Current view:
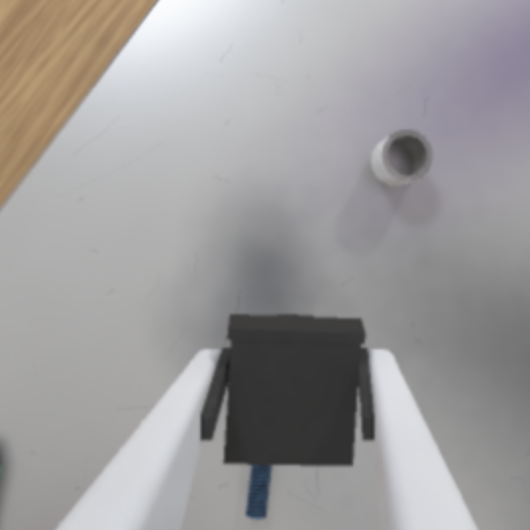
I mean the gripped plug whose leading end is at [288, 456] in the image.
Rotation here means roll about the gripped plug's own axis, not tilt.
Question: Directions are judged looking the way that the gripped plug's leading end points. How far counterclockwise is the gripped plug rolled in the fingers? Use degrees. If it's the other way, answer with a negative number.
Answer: 5
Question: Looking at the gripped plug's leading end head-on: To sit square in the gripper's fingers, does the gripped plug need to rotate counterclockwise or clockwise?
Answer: Counterclockwise
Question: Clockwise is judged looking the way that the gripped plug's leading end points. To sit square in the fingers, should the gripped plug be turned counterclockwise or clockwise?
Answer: Clockwise
